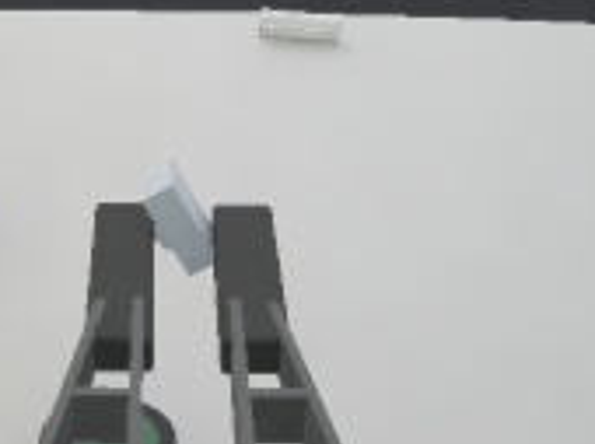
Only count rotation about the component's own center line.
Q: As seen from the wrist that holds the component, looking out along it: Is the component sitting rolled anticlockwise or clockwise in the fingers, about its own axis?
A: Anticlockwise
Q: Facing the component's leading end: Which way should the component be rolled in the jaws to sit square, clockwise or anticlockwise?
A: Anticlockwise
